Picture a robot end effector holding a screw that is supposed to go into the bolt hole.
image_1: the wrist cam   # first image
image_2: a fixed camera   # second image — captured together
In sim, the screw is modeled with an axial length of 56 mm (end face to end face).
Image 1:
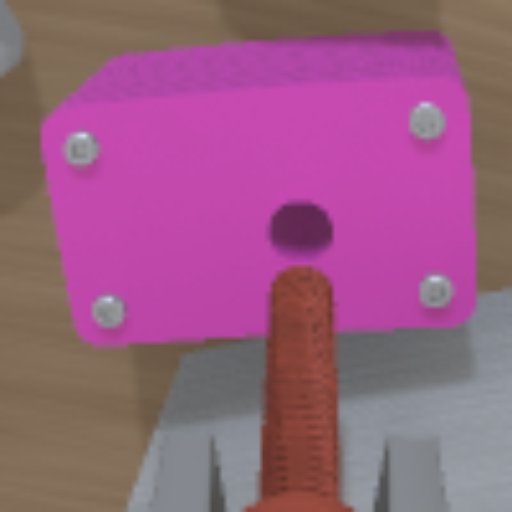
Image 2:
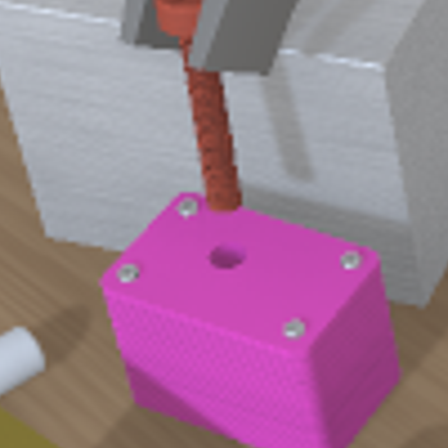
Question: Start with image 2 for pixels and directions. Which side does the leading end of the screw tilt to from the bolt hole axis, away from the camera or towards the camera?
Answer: towards

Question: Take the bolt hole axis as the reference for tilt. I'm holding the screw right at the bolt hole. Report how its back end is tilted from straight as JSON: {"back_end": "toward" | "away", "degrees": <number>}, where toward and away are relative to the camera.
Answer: {"back_end": "away", "degrees": 7.6}

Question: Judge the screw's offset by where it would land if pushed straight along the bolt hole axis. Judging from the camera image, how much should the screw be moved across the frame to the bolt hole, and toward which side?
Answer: 2.0 mm toward the left

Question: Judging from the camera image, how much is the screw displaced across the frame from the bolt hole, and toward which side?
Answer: 2.0 mm toward the right

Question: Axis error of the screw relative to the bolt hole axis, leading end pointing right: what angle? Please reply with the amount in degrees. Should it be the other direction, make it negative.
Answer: -3.0

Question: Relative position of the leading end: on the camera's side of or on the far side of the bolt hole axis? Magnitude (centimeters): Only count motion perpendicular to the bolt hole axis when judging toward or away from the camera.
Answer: 0.30 cm to the far side

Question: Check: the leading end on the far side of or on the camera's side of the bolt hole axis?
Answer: far side
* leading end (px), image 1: (301, 291)
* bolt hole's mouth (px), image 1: (300, 232)
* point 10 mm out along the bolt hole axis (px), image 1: (295, 257)
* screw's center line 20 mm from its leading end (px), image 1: (300, 380)
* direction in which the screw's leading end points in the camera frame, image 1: [0.03, -0.67, 0.74]
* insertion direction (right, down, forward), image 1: [0.10, -0.57, 0.82]
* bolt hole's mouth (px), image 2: (228, 255)
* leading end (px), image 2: (225, 204)
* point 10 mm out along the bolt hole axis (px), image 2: (220, 224)
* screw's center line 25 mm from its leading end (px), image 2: (209, 112)
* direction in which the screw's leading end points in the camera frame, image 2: [0.02, 0.85, 0.52]
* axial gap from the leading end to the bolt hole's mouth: 1.27 cm
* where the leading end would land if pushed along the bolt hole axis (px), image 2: (234, 244)
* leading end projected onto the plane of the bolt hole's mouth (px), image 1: (308, 256)

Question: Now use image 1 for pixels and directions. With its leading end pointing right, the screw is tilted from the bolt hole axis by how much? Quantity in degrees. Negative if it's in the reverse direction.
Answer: -4.9

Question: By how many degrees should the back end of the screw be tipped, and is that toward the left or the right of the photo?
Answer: 4.9°, toward the left.

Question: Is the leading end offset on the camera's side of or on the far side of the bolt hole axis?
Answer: far side

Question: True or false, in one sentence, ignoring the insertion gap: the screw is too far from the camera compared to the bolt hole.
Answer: True, it is too far from the camera.
